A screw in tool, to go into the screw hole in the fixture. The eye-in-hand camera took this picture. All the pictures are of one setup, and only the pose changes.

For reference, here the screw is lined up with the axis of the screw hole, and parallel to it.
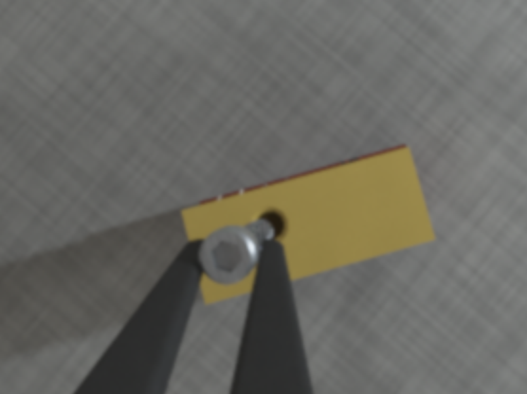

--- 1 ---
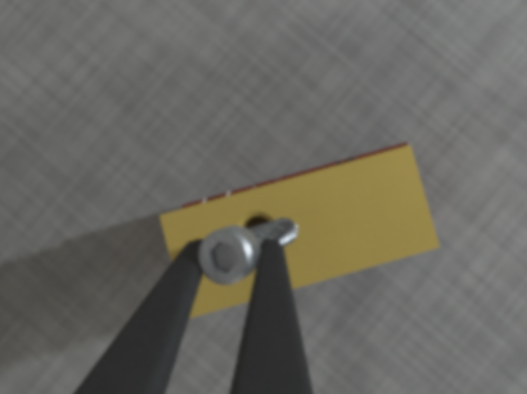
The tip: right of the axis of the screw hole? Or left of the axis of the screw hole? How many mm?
right, 8.4 mm
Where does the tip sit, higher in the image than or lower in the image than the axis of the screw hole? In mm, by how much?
higher, 0.5 mm
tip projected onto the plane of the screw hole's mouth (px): (285,230)
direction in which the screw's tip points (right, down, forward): [0.16, 0.06, 0.99]

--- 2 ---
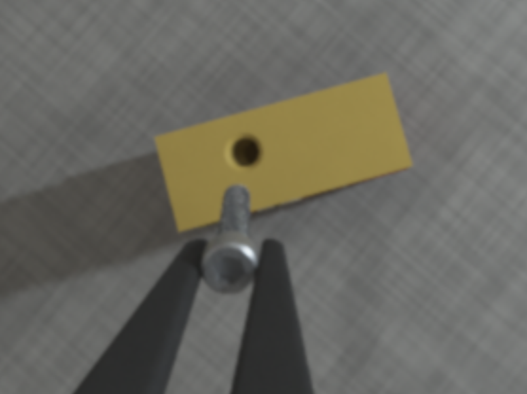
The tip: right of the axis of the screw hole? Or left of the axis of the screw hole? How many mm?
right, 1.0 mm
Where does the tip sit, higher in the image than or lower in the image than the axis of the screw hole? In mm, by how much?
lower, 13.1 mm
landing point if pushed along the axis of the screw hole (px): (246,193)
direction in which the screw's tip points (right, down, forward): [-0.14, -0.19, 0.97]

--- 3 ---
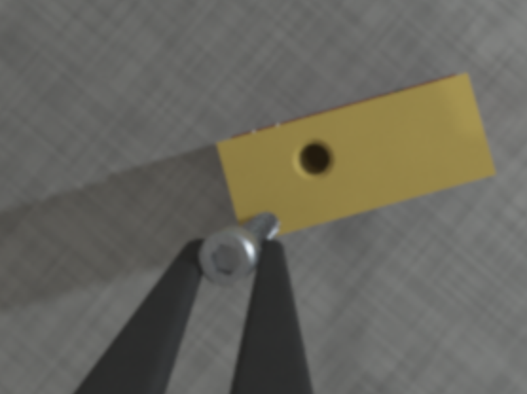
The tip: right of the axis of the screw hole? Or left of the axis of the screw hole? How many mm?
left, 13.7 mm
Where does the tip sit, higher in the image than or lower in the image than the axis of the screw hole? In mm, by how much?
lower, 19.1 mm
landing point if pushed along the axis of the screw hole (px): (266,224)
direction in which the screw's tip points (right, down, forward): [0.04, 0.02, 1.00]

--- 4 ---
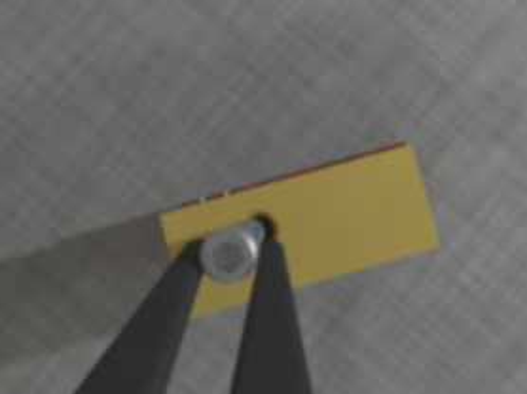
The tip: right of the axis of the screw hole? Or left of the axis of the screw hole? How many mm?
left, 2.0 mm
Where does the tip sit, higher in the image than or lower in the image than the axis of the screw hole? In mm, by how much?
0.0 mm
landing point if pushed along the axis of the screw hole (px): (250,231)
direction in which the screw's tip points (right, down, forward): [-0.06, 0.07, 1.00]

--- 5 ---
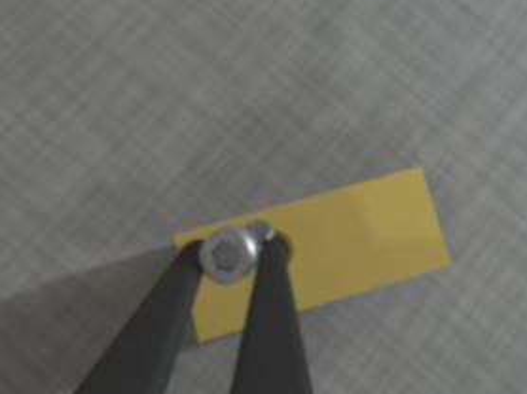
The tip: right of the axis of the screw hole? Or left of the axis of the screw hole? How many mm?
left, 3.9 mm
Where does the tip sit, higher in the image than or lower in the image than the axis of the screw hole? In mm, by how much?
higher, 5.3 mm
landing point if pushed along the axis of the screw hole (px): (260,233)
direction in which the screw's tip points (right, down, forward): [0.00, 0.08, 1.00]

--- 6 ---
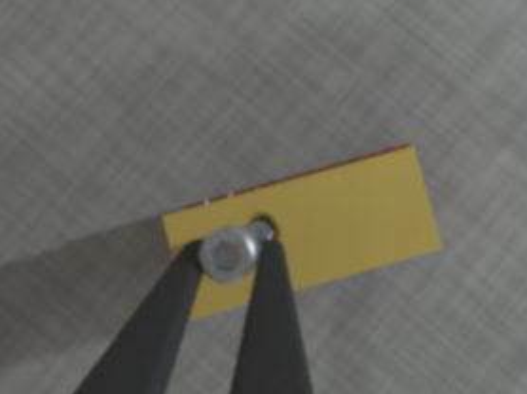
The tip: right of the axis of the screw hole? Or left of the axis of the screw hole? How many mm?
right, 0.1 mm
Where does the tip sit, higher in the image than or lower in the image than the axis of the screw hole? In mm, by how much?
0.0 mm
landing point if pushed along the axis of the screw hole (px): (260,233)
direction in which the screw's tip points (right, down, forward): [0.00, 0.09, 1.00]

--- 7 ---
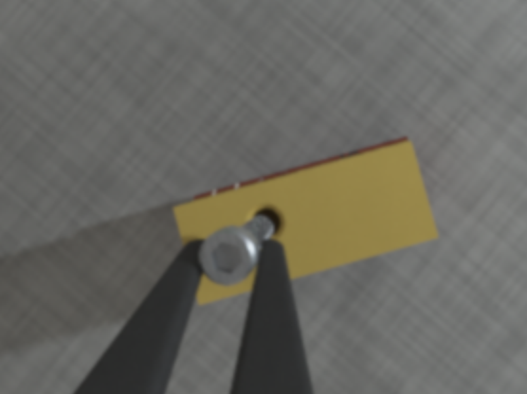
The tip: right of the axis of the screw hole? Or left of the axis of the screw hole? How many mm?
0.0 mm
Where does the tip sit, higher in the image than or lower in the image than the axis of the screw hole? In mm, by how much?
lower, 0.4 mm
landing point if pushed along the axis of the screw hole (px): (265,224)
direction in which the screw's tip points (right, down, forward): [0.00, 0.05, 1.00]
